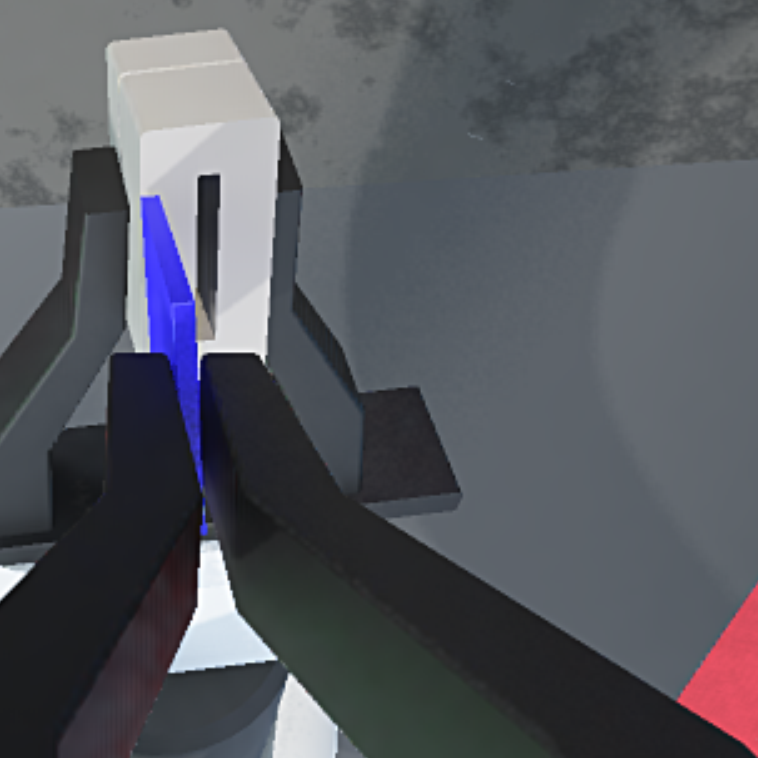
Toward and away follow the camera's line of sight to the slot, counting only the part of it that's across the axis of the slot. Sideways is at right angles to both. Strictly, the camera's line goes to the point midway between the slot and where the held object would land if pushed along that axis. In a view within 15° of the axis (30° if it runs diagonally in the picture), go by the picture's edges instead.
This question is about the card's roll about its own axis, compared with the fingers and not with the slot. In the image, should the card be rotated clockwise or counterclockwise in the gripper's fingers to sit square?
clockwise

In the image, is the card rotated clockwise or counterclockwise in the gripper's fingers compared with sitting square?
counterclockwise

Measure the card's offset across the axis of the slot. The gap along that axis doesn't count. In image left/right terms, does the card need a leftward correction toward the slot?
No

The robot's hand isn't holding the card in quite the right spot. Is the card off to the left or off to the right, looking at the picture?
It's off to the left.

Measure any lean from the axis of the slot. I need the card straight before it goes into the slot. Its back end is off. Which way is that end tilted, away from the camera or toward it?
Toward the camera.
